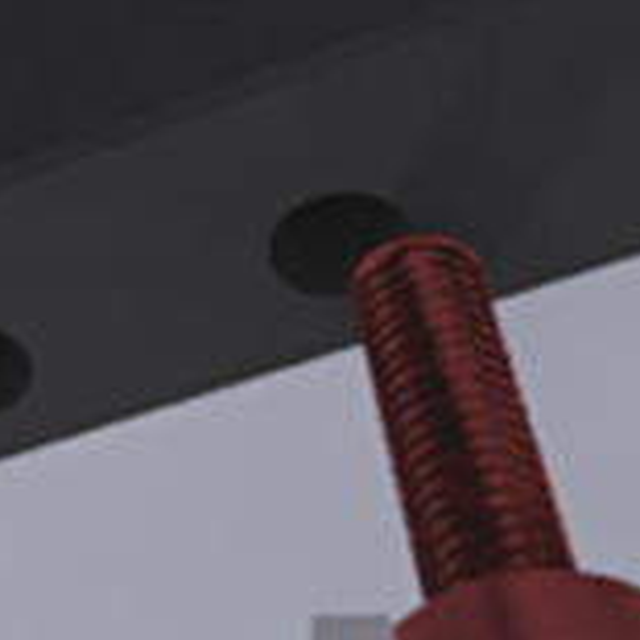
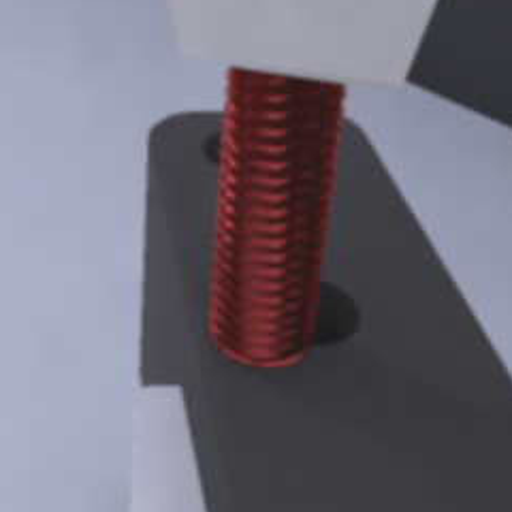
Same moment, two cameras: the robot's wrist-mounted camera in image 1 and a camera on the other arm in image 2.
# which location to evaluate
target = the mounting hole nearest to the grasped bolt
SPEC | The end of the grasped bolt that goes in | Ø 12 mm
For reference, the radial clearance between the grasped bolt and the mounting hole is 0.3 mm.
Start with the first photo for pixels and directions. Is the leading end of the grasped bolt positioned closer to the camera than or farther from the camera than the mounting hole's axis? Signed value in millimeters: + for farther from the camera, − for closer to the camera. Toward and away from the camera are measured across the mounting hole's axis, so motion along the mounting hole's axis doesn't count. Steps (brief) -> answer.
The first photo: leading end at [414, 279], mounting hole at [340, 245]
The second photo: leading end at [259, 335], mounting hole at [305, 309]
Let g be the gap along the axis, d the offset away from the first photo's camera, and s the offset to the right in the first photo
s ≈ 5.6 mm
In the first photo it looks 4.2 mm out along the axis: 0.7 g + 0.72 d - 0.02 s = 4.2
In the second photo it looks -4.7 mm across the axis (right is positive): -0.99 d + 0.17 s = -4.7
Solving: g = 0.3 mm, d = 5.7 mm
Answer: 5.7
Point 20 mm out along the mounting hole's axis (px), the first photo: [378, 418]
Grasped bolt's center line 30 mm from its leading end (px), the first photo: [490, 552]
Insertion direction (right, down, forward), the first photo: [0.00, -0.62, 0.79]
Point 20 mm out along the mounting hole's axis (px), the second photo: [324, 169]
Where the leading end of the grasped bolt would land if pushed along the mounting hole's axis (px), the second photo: [259, 336]
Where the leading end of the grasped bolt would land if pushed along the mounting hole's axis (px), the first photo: [414, 277]
